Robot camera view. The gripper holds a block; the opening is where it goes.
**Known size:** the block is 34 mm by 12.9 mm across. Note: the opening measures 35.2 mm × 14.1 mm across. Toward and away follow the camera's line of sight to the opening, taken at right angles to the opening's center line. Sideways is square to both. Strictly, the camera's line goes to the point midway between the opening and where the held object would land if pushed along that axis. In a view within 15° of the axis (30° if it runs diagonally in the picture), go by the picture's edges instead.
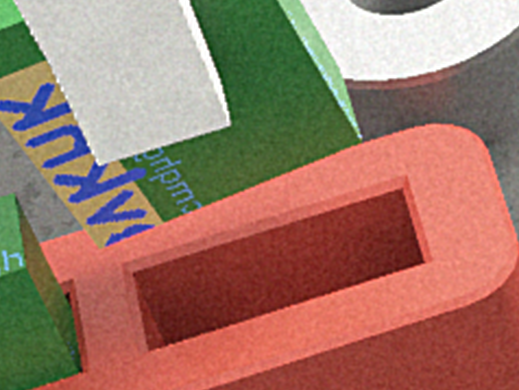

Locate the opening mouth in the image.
[276, 262]
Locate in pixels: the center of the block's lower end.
[222, 157]
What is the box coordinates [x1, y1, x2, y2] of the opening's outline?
[129, 182, 423, 346]
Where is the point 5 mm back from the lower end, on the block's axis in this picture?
[206, 134]
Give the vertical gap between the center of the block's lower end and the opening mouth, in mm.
14.4 mm
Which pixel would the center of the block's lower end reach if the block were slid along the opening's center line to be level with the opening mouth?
[252, 233]
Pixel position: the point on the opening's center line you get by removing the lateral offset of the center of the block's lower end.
[245, 186]
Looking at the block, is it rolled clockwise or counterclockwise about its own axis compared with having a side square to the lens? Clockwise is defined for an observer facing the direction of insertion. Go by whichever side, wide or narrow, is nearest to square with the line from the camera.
clockwise
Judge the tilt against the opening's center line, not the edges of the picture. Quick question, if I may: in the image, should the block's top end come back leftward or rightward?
It should come back 8° rightward.
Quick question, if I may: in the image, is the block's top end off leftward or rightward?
It is off 8° leftward.
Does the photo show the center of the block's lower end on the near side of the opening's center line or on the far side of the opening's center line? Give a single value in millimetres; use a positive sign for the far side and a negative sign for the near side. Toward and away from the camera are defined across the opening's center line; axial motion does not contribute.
6.3
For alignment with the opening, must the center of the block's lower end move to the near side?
yes
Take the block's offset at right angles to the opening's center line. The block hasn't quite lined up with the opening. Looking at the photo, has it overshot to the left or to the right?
It has overshot to the left.
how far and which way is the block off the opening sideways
1.4 mm left
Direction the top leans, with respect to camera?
Toward the camera.
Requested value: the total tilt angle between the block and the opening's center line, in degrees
9°
